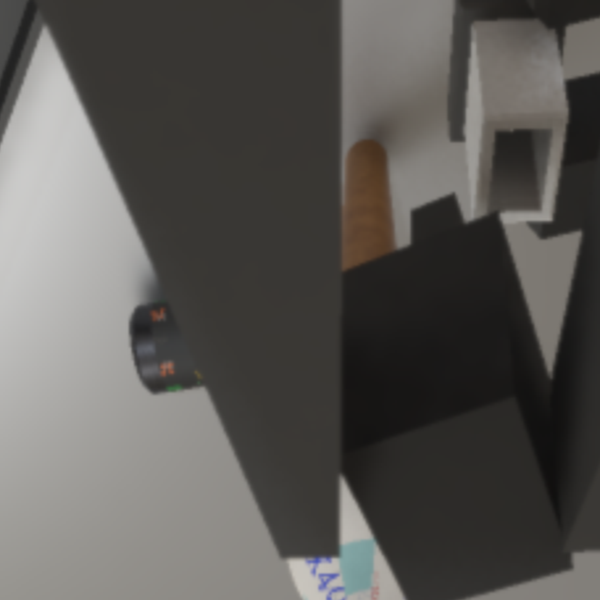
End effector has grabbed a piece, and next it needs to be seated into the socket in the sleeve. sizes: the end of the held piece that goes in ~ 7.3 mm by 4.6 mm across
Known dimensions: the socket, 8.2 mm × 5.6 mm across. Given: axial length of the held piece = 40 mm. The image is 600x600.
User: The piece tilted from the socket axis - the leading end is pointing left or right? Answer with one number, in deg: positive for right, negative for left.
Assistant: 1

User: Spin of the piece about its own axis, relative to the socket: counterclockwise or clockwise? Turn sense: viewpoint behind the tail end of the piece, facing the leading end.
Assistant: Counterclockwise

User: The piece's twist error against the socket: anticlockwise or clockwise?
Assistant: The twist error is anticlockwise.

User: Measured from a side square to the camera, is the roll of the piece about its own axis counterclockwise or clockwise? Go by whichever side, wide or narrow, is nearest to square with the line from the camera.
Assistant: Counterclockwise

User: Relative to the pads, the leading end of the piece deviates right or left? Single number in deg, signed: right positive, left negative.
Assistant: 1

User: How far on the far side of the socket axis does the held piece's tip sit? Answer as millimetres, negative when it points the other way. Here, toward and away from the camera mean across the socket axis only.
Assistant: 2.4

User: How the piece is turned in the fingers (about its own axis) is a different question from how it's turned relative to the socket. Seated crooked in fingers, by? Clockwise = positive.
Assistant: -22°

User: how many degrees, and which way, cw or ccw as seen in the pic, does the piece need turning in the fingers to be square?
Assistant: 22° cw
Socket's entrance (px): [519, 171]
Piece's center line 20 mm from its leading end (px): [450, 364]
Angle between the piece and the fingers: 73°
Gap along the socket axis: 3.4 mm
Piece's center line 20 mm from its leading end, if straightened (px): [453, 365]
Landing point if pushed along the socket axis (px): [442, 211]
